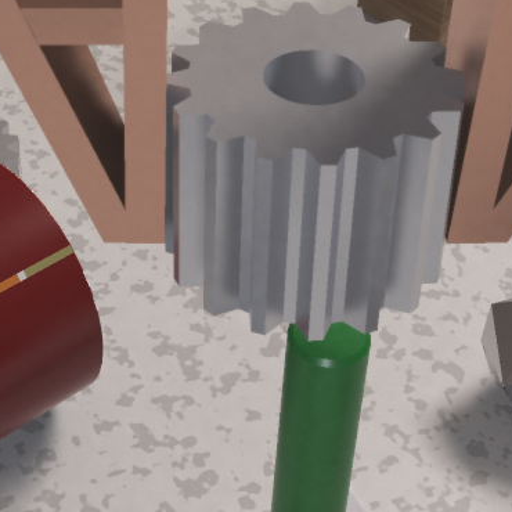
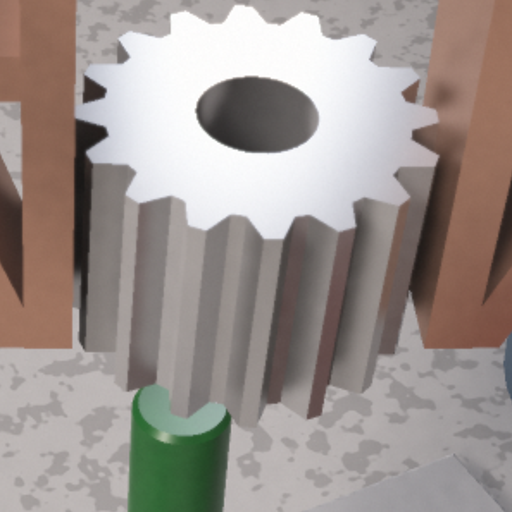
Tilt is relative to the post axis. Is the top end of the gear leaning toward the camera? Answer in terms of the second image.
Yes
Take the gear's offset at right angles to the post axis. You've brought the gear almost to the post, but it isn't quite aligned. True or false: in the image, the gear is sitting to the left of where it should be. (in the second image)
False
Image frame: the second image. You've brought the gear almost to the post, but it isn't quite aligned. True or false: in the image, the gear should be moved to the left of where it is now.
True
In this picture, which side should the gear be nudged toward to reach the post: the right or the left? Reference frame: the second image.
It should be nudged toward the left.
